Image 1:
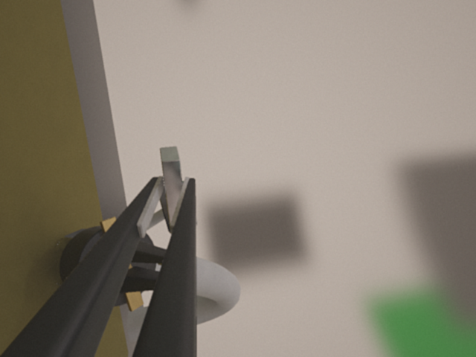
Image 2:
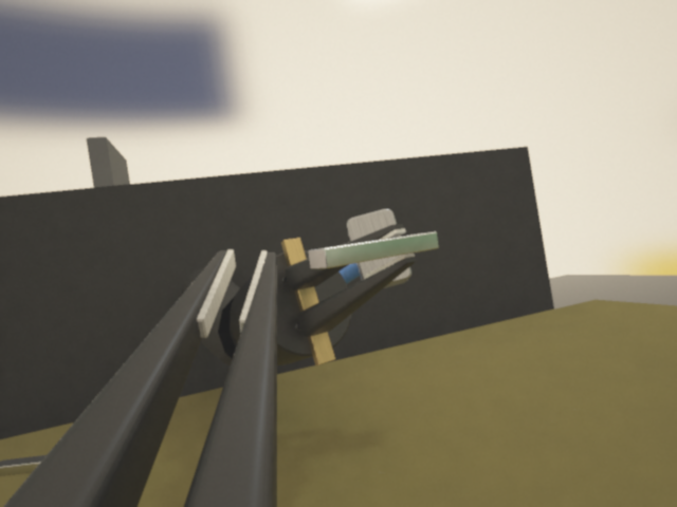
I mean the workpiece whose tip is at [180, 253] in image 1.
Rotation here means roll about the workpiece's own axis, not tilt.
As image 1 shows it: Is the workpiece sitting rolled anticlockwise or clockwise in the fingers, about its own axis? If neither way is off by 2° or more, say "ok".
anticlockwise

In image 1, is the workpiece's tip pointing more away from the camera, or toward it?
away

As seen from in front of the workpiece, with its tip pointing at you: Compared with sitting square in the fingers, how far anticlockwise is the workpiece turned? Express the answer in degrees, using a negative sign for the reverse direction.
-17

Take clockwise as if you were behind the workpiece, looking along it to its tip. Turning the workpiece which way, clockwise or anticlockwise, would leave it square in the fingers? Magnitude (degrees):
17° clockwise
